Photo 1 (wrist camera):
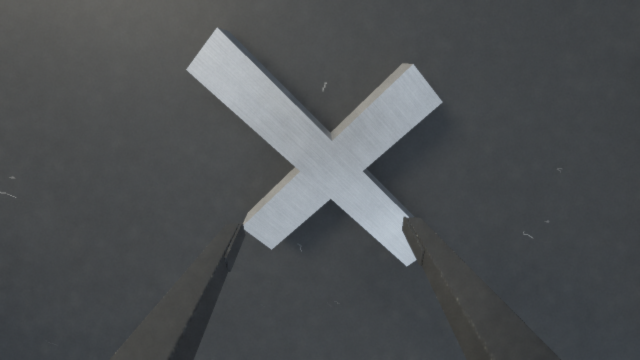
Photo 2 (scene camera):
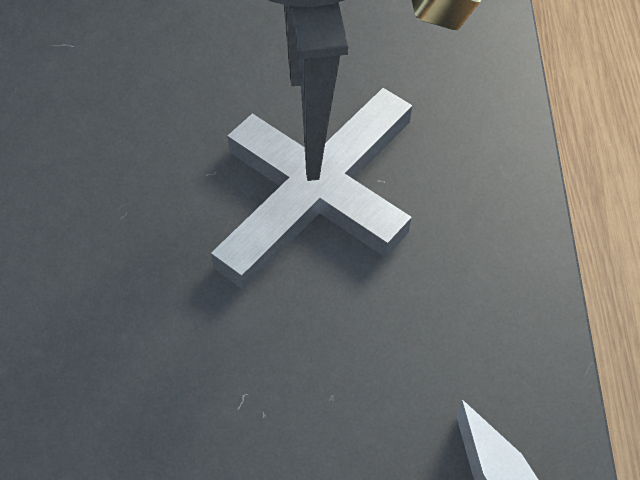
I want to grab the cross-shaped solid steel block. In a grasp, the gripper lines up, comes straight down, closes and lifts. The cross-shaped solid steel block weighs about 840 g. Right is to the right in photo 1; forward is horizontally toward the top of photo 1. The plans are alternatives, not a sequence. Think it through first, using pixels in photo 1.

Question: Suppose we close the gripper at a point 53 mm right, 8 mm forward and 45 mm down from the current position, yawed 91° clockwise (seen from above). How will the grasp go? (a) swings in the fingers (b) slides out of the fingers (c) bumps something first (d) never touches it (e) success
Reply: Open fingertips: [424, 106] and [408, 216]
Their height above the table: 12 mm
Way in: a finger hits the cross-shaped solid steel block at [405, 221].
Answer: c

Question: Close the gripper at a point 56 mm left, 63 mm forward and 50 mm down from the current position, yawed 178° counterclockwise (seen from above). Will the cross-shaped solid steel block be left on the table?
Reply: Open fingertips: [139, 59] and [274, 60]
Their height above the table: 6 mm
Way in: clear.
The fingers overlap it by 11 mm from their tips.
They meet a corner or a slope.
That's too steep for friction to hold.
Answer: Yes.
